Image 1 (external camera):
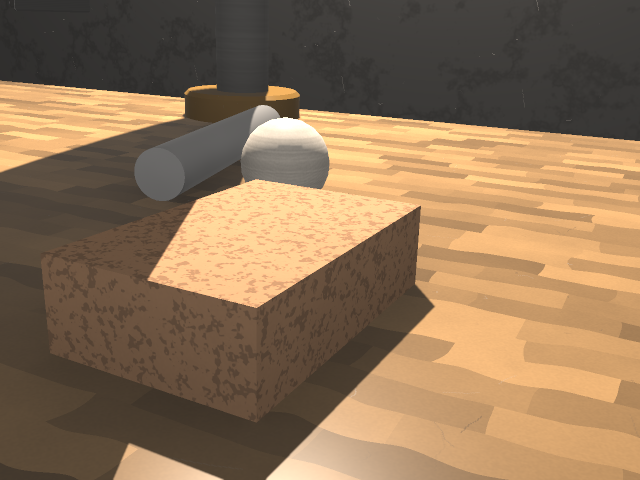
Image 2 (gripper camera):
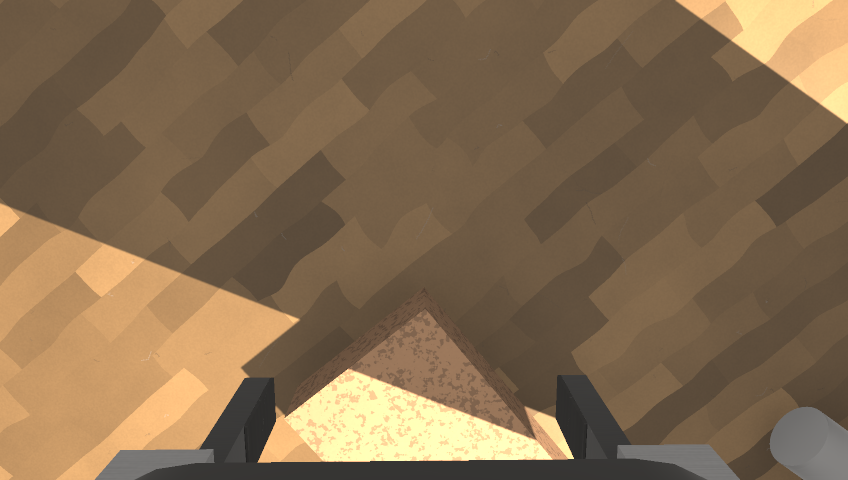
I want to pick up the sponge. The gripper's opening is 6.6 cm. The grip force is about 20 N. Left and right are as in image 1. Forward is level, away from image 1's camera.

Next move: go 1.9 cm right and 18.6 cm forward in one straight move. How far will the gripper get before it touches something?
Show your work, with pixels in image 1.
Path of the gripper's tip: (41, 9) to (235, 11)
Height above the table: 8.0 cm to 8.0 cm
Nothing is in the way.
Answer: All the way
